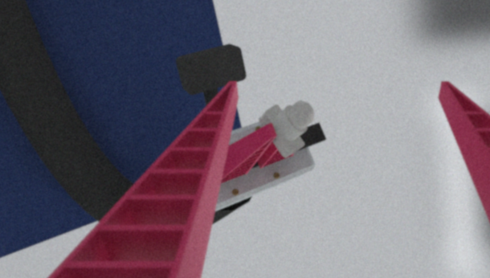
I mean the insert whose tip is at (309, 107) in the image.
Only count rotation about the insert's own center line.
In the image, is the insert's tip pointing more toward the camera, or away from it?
toward

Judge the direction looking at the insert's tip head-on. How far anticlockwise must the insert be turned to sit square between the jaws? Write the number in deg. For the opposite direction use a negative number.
-13.5

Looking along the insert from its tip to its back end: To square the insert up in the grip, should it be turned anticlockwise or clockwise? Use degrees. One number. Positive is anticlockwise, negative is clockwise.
-13.5

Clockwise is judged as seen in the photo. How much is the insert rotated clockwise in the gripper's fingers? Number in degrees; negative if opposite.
-13.5

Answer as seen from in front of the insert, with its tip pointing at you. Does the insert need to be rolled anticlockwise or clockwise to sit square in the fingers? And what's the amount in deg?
13.5 degrees clockwise
